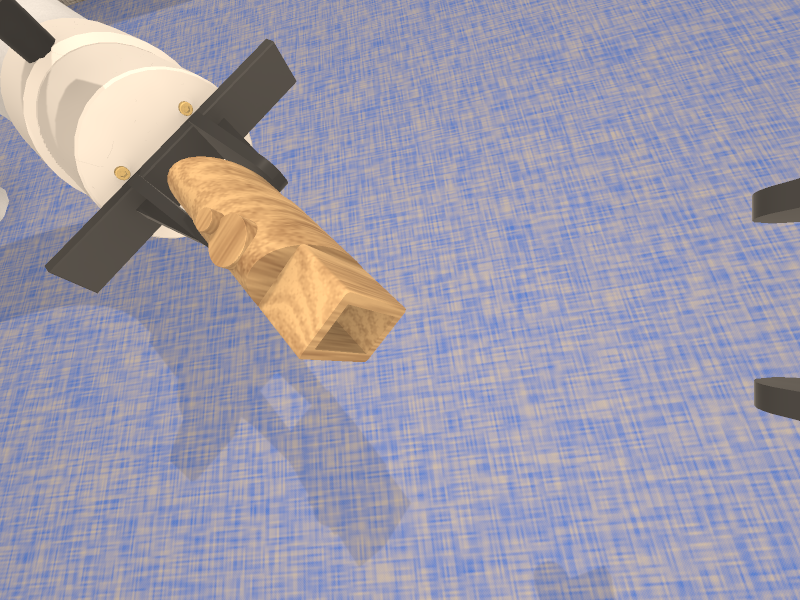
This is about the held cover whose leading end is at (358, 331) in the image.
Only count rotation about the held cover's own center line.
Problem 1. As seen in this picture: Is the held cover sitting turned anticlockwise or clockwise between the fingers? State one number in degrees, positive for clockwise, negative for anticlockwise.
-17
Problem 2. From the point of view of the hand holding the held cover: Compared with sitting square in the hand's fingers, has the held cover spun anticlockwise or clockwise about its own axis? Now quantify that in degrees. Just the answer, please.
17° clockwise
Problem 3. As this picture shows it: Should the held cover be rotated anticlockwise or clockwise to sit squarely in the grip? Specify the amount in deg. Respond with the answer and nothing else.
17° clockwise
